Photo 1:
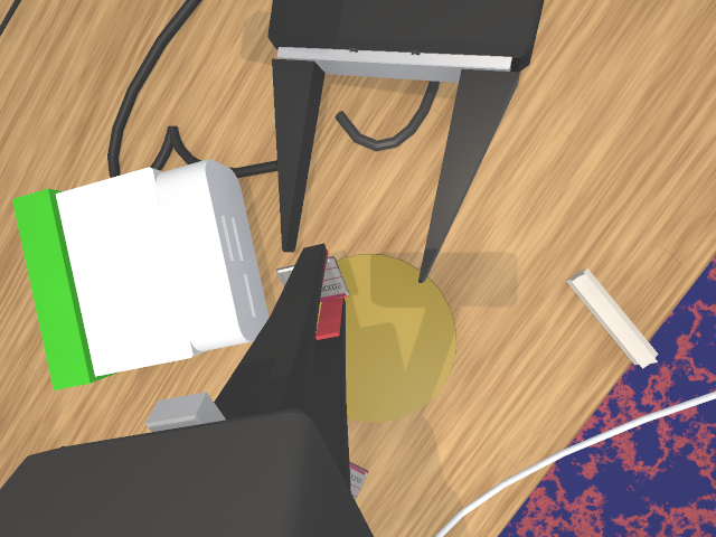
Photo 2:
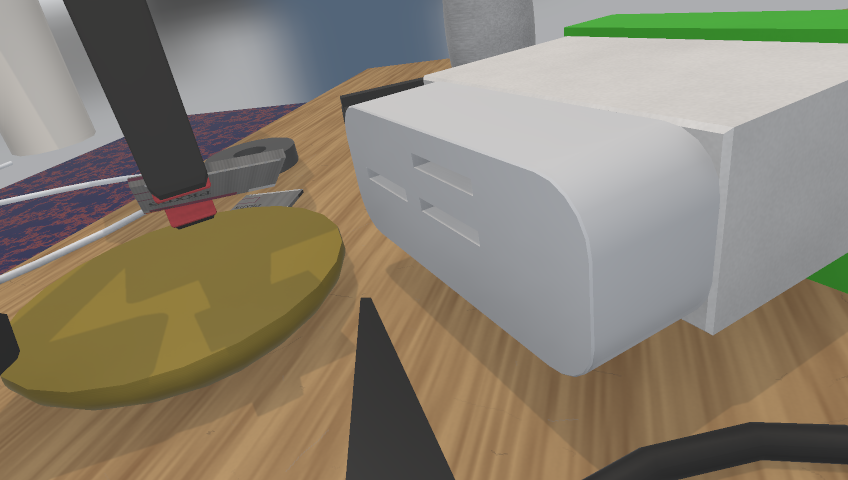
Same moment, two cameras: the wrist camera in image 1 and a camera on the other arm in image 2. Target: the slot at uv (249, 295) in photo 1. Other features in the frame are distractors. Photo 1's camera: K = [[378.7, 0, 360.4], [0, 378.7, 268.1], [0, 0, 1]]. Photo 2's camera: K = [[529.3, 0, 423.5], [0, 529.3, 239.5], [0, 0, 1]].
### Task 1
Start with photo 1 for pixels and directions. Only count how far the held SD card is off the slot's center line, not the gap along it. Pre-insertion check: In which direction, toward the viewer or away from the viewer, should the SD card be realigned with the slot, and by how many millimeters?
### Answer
Away from the viewer, 12.7 mm
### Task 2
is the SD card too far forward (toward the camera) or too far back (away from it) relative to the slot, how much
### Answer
too far forward, 12.7 mm
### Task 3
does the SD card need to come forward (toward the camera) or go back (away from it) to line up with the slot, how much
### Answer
back, 12.7 mm
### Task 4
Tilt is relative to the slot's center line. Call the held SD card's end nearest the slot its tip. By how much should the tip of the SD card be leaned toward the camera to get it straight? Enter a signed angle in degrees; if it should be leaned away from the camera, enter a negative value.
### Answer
6°
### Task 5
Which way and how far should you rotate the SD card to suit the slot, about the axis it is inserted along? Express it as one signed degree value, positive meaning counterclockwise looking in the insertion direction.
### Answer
-31°
